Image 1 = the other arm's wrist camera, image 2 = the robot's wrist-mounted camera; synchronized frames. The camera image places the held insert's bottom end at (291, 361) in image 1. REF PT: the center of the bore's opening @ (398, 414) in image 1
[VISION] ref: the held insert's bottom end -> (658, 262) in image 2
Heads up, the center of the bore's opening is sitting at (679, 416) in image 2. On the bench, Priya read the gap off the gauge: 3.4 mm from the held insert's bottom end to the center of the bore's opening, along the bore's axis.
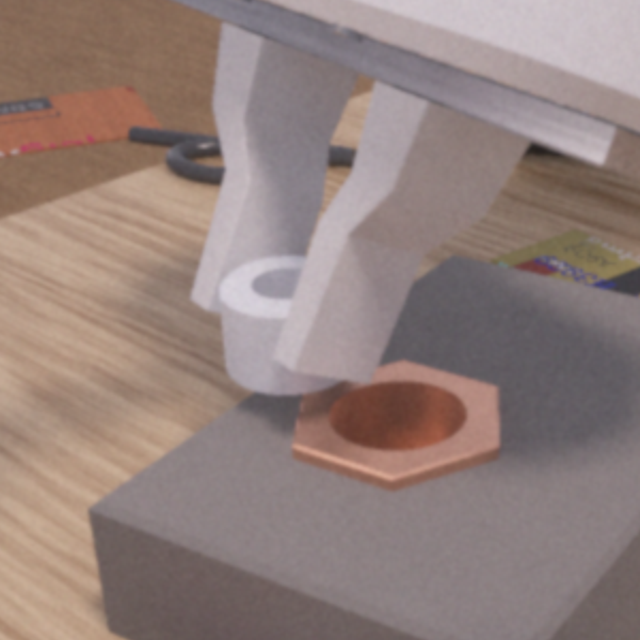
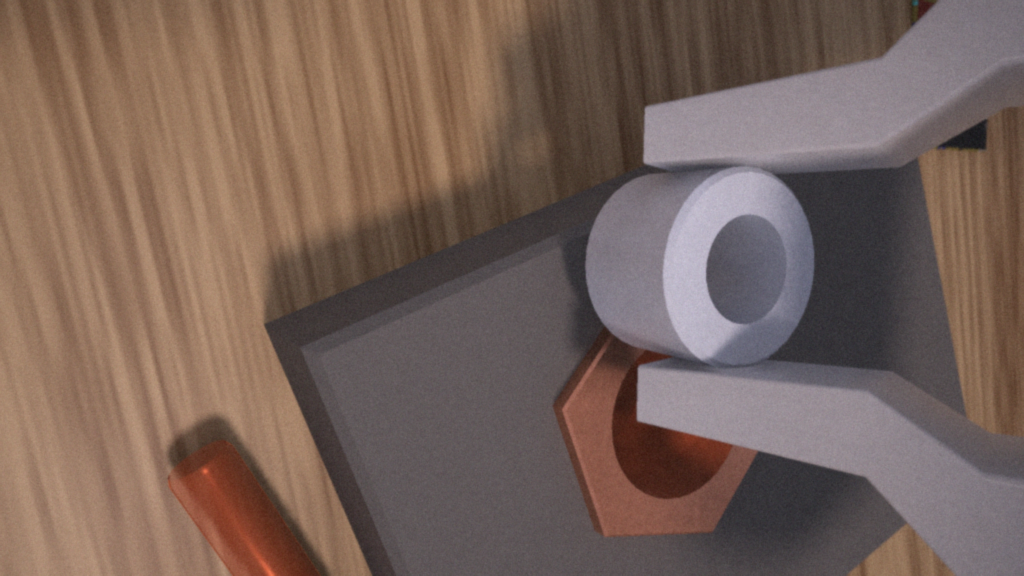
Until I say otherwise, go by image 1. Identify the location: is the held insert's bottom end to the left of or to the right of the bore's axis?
left
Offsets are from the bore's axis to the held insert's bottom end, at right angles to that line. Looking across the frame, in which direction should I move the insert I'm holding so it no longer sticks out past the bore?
To the right.
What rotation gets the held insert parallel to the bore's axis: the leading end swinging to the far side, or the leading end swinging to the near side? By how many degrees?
1° to the near side
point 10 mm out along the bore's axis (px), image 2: (731, 433)
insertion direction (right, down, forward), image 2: [-0.46, -0.06, 0.88]
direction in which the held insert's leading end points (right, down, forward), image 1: [0.01, 0.85, 0.52]
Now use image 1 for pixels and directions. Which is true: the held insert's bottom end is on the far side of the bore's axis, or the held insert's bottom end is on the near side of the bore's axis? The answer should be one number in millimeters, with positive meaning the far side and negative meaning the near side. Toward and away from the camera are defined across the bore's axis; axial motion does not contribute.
15
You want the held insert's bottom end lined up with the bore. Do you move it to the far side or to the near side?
near side
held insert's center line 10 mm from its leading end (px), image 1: (288, 311)
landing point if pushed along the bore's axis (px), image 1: (293, 378)
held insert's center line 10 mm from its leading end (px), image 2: (713, 266)
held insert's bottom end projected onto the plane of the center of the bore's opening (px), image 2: (642, 261)
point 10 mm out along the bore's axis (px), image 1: (396, 362)
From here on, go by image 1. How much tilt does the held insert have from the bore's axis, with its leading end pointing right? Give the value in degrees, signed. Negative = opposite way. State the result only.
-1
